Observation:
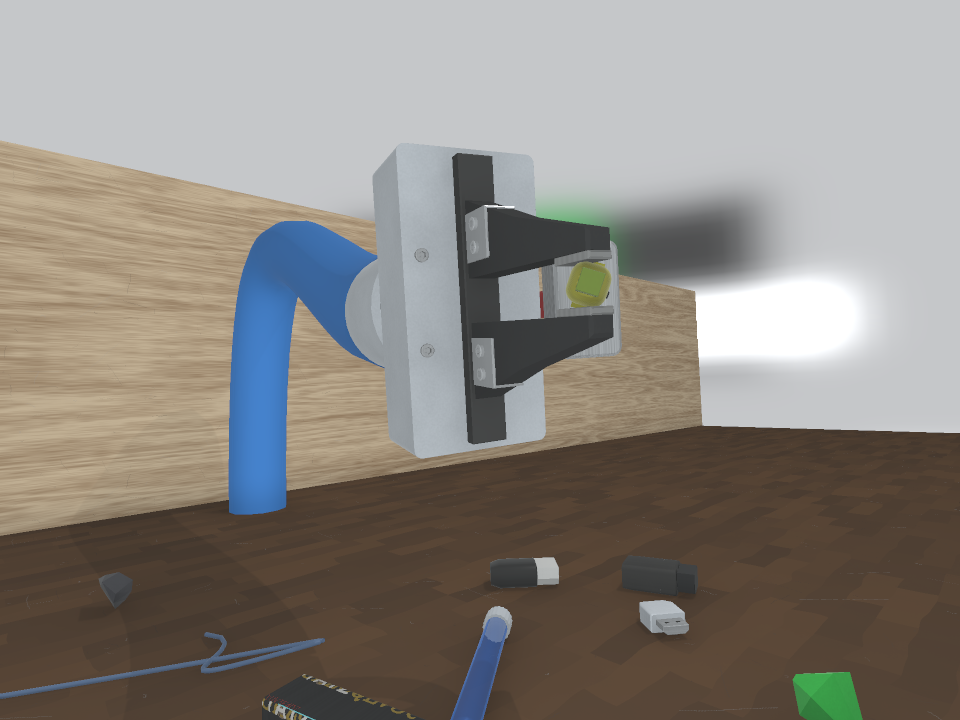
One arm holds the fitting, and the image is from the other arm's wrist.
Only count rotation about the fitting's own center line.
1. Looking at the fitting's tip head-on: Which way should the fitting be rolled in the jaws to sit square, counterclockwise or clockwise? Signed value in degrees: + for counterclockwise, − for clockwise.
20.7
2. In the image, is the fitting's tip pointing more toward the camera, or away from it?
toward
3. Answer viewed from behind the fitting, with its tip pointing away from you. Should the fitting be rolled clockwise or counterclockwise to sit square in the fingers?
clockwise
